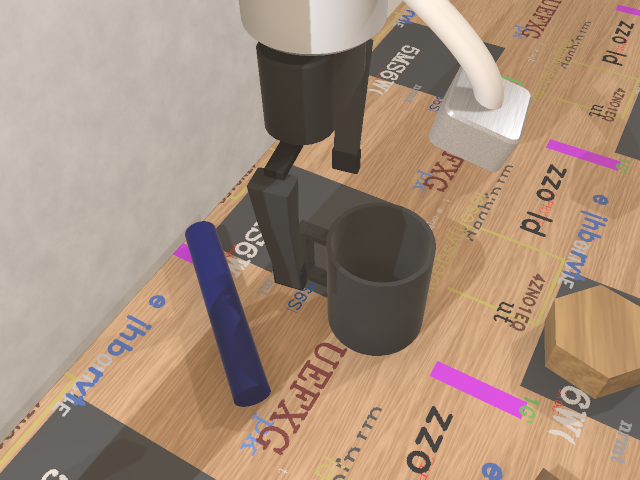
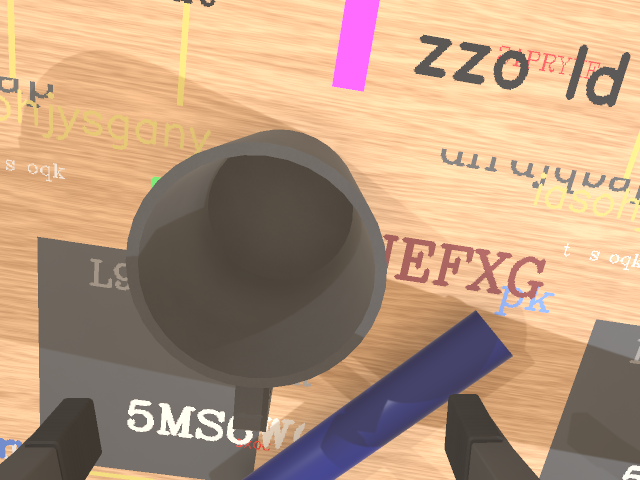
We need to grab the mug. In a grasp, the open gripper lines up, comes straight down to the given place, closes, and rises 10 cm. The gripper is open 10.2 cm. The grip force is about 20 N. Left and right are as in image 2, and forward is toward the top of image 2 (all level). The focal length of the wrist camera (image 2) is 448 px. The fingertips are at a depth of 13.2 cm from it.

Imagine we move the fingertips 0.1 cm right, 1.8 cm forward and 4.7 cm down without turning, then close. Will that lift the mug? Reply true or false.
true

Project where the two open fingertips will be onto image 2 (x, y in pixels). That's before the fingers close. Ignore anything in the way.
[154, 303] and [419, 300]

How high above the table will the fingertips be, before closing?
5.3 cm
